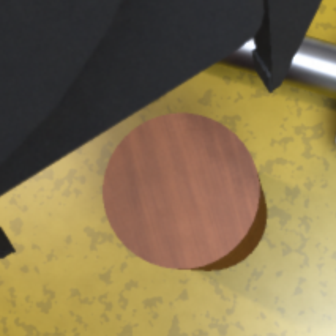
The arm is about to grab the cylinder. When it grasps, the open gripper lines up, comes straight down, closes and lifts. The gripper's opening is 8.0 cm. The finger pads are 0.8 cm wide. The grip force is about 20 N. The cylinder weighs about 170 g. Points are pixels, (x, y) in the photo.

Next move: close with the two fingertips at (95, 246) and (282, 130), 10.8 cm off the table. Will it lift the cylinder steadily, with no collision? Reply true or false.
true
